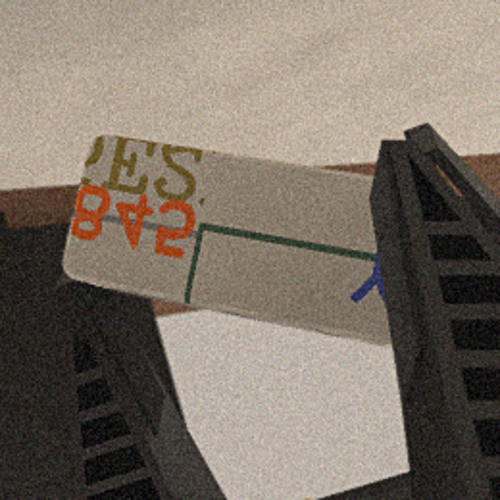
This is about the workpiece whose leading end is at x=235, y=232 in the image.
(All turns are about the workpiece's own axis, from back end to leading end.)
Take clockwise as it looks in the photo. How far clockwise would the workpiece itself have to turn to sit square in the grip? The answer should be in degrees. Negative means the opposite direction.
-30

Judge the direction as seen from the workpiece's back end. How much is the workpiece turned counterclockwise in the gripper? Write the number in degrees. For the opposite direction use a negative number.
30
